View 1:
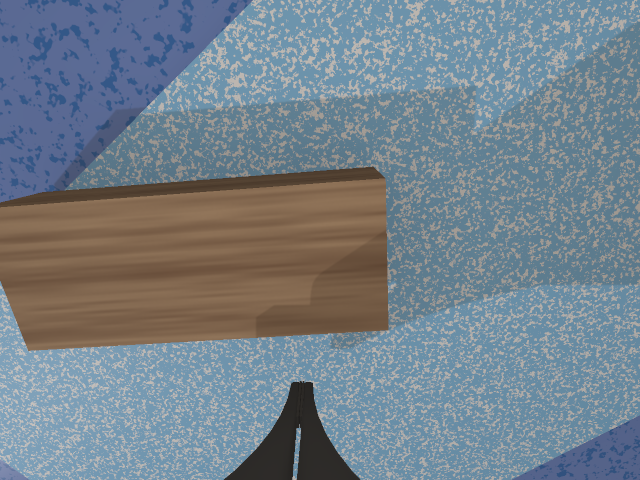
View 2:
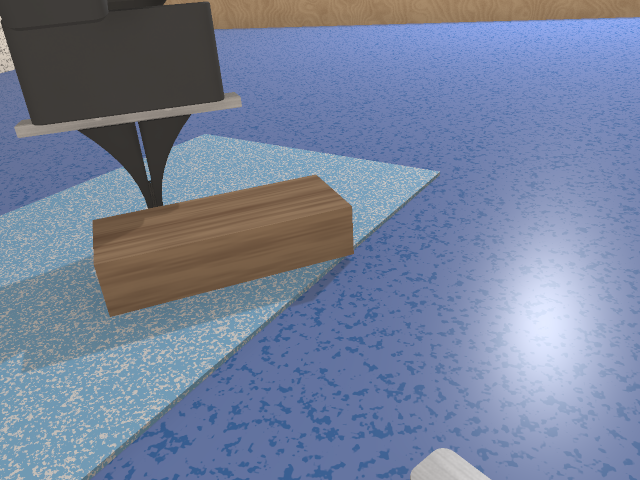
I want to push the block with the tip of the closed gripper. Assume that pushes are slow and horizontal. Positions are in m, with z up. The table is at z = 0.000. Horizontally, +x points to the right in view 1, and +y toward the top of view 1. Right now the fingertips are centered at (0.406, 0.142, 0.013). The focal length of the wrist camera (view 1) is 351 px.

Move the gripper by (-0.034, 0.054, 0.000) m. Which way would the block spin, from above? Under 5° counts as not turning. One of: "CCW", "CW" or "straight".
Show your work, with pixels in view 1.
The push goes from (302, 386) to (199, 256).
In view 1, it goes mostly up.
The center of mass is at (204, 256).
The push's line passes through the center of mass.
Pushing up, through the center of mass, slides it with almost no turn.
Answer: straight
